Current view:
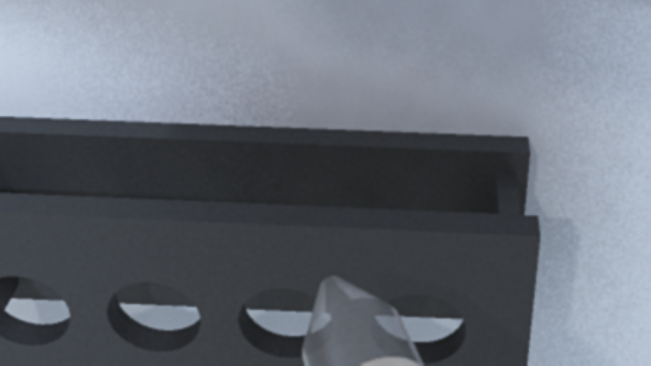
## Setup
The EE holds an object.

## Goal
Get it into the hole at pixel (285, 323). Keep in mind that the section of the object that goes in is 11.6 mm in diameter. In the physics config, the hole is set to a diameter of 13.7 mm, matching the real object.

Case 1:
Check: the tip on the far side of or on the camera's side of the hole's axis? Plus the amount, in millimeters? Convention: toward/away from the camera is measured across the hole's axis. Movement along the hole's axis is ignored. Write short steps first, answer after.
Tip at (331,286), hole at (285,323)
Gap along the axis ≈ 14.1 mm
Pushed straight in, it lands at (343,209)
Its miss has a component of 122.2 px towards the camera
Scale that way ≈ 5.43 px/mm
Offset = 122.2 / 5.43 = 22.5 mm
Answer: 22.5 mm to the camera's side
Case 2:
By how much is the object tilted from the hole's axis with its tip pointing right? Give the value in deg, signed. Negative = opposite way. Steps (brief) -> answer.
Tip at (331,286)
10 mm back along its center line: (352,340)
If it were straight, that would be at (321,352)
The difference has a component of 28.6 px right
At about 8.98 px/mm, that's 28.6 / 8.98 = 3.2 mm
Its back end leans asin(3.2 / 10) = 19° that way, so its tip points left
Answer: -19
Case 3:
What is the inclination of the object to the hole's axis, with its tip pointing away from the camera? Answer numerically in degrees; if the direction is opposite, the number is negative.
12
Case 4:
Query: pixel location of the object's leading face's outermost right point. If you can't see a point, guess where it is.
(342,286)
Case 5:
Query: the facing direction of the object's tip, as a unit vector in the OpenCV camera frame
[-0.30, -0.30, 0.90]
